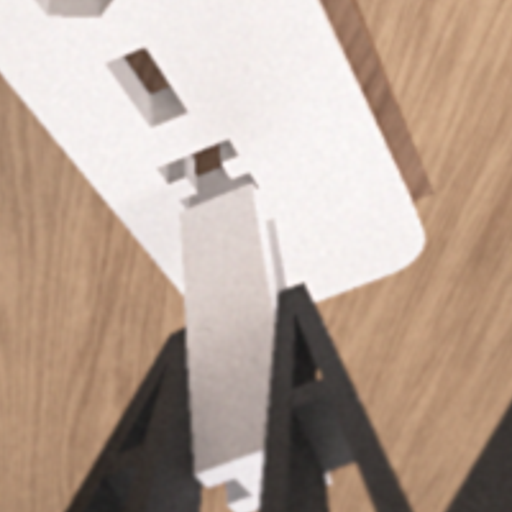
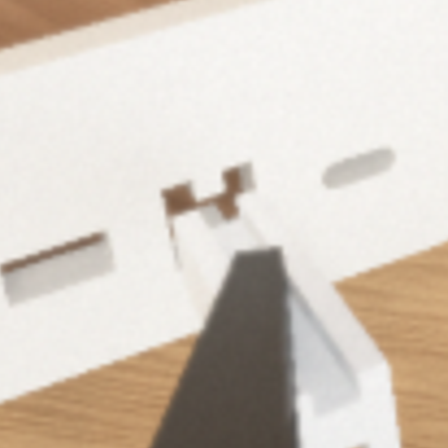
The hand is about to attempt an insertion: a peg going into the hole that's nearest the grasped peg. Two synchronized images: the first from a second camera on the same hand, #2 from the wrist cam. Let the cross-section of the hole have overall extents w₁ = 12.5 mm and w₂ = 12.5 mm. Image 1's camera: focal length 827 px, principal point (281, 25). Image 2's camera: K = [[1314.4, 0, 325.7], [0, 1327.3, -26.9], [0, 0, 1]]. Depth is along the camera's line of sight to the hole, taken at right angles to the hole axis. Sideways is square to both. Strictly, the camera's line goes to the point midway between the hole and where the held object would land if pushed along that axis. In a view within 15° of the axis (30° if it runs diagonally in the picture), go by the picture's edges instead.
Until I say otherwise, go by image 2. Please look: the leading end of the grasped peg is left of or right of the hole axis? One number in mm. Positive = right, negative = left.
-0.8
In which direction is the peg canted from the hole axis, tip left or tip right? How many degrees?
0°
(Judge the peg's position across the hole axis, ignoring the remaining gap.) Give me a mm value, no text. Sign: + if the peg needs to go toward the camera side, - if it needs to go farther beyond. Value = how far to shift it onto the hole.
-4.1
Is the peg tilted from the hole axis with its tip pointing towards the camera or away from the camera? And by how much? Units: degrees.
0°
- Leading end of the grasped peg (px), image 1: (232, 221)
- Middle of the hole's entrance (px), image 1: (208, 178)
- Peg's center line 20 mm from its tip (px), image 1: (247, 342)
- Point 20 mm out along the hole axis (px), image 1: (219, 281)
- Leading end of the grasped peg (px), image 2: (224, 243)
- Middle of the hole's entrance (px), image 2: (214, 216)
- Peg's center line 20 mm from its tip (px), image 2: (281, 334)
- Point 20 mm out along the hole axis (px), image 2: (265, 296)
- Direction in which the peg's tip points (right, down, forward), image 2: [-0.38, -0.31, 0.87]
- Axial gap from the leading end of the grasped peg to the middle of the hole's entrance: 12.2 mm
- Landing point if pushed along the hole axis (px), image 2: (195, 197)
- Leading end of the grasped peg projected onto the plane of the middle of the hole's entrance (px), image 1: (224, 161)
